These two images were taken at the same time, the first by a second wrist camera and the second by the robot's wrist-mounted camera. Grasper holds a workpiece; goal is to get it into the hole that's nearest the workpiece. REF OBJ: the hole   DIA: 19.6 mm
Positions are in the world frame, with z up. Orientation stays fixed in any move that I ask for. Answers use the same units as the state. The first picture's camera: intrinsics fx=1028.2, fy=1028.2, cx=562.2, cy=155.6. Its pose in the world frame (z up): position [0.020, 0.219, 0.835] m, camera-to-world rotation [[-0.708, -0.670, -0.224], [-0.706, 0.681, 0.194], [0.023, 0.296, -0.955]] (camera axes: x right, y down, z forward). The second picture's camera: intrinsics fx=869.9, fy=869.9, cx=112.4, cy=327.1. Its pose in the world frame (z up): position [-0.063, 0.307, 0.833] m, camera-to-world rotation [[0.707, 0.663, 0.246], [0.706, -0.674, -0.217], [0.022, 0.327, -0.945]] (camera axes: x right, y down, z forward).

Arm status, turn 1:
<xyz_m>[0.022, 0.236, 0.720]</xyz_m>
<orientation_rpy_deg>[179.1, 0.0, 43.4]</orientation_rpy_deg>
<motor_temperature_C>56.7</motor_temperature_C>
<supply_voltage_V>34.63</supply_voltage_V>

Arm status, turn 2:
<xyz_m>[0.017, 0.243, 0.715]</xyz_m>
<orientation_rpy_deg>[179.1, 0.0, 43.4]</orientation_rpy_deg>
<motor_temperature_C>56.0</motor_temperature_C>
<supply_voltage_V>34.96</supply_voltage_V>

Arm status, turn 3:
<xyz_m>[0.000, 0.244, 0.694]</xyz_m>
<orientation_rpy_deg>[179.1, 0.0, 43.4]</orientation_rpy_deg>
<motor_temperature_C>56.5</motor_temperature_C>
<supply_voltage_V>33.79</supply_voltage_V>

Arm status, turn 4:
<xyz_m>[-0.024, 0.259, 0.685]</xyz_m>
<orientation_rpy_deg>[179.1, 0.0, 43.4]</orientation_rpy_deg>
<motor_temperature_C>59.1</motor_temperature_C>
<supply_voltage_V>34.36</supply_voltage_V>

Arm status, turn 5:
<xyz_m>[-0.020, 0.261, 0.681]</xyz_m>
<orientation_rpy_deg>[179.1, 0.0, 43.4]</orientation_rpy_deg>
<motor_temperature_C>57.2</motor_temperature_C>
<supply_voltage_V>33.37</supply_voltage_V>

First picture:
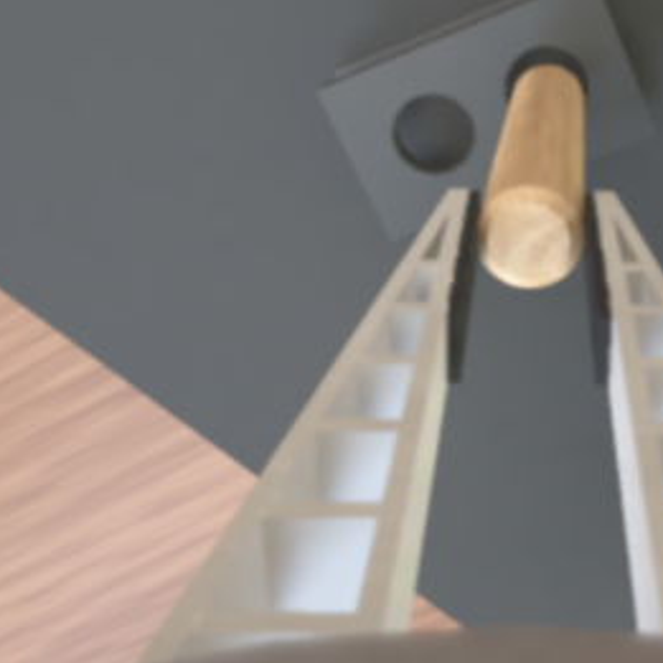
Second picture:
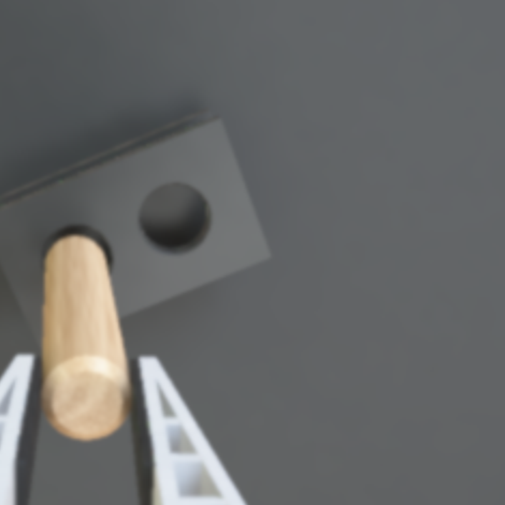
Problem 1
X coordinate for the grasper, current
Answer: -0.020
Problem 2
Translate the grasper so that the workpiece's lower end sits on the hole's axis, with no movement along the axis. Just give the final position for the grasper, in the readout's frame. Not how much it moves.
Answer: [-0.019, 0.261, 0.681]
